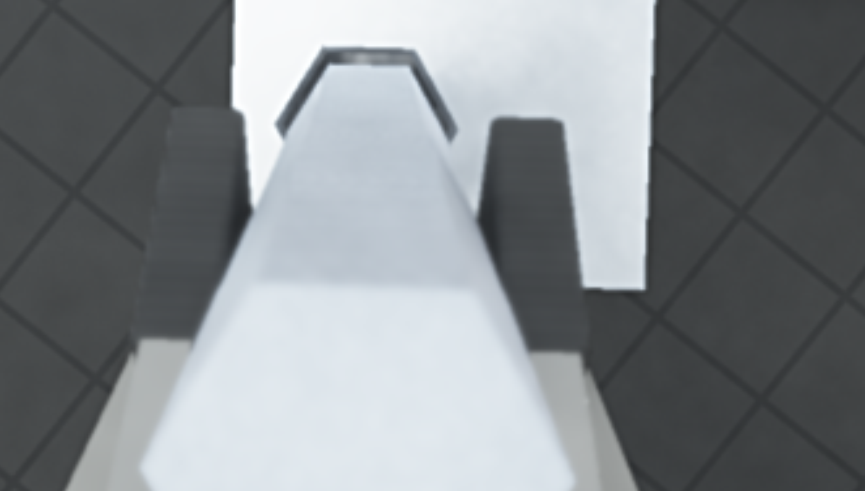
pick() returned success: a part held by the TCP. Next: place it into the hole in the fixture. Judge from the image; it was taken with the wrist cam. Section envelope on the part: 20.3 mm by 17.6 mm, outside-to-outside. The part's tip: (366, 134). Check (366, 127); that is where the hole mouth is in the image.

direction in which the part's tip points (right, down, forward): [0.00, -0.01, 1.00]
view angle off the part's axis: 9°

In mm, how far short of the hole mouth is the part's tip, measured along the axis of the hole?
Unclear when looking along the axis: probably 0 to 6 mm. A side view would settle it.
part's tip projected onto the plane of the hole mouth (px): (366, 133)

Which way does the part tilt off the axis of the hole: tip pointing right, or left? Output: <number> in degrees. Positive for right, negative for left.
0

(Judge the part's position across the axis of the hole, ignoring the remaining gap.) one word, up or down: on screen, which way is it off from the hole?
down

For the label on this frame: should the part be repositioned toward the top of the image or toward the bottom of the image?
Top
